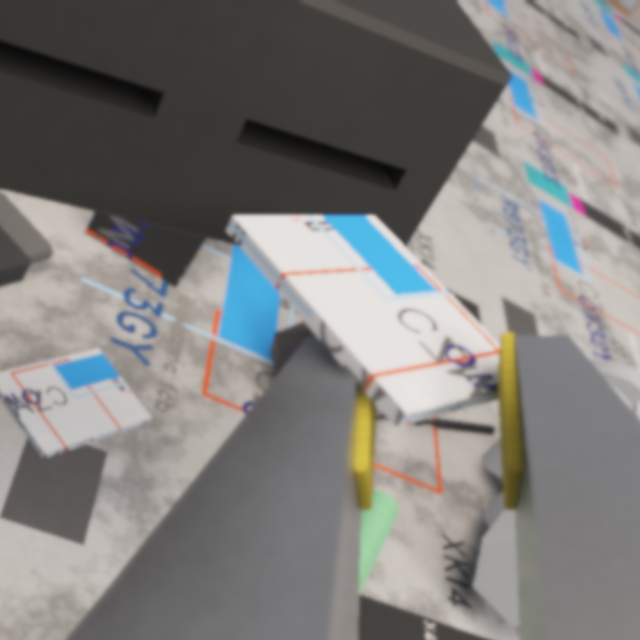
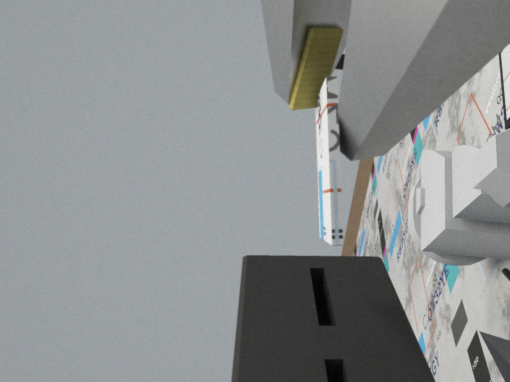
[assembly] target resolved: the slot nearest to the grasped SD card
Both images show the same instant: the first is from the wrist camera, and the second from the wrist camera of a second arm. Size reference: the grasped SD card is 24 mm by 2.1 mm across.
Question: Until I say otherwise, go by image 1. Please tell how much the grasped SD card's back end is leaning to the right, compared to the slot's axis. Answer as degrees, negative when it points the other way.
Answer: 17
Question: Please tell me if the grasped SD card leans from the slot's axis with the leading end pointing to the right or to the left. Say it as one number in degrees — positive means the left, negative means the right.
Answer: 17
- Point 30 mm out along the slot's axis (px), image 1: (391, 299)
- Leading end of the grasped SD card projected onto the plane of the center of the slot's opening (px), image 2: (326, 313)
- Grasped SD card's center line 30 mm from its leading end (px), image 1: (459, 390)
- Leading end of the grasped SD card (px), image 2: (330, 241)
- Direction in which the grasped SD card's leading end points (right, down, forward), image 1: [-0.60, -0.70, 0.38]
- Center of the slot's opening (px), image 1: (325, 156)
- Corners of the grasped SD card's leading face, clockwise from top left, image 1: (231, 214), (373, 214), (366, 227), (225, 229)
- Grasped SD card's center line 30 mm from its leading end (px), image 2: (325, 99)
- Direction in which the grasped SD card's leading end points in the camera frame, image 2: [0.03, 1.00, -0.03]
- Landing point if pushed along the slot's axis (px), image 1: (272, 141)
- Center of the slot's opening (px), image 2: (321, 294)
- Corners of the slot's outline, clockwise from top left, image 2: (309, 267), (324, 268), (336, 325), (318, 325)
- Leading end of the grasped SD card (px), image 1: (304, 221)
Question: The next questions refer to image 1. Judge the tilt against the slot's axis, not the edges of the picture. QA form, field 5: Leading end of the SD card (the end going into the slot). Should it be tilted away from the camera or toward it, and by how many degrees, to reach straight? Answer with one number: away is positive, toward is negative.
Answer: 14°
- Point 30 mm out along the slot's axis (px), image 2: (327, 173)
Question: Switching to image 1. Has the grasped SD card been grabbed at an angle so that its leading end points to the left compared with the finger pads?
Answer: Yes
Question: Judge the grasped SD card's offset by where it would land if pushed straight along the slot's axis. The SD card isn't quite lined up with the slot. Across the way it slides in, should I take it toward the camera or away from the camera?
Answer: away
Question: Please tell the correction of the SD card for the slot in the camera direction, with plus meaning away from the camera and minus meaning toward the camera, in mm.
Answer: +5.7 mm
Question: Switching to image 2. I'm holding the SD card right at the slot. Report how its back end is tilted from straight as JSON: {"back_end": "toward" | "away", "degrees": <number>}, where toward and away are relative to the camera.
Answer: {"back_end": "away", "degrees": 21}
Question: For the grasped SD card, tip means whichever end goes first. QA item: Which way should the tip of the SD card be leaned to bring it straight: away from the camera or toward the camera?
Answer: The tip should be leaned 21° away from the camera.
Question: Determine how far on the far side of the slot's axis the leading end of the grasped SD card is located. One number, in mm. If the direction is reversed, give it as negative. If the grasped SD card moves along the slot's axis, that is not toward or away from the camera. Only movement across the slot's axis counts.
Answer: -8.1
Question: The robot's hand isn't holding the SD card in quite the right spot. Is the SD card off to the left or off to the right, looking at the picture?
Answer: It's off to the right.
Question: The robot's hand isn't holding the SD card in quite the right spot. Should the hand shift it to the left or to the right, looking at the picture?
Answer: It should shift it to the left.
